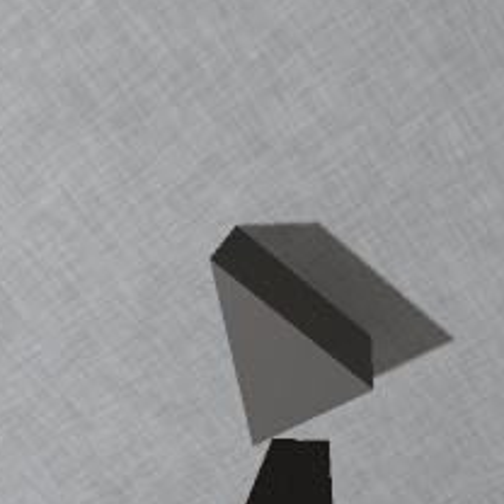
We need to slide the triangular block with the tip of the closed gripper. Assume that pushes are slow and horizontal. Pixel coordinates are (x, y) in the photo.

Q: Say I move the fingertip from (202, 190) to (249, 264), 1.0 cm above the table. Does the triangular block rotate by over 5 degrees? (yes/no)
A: no
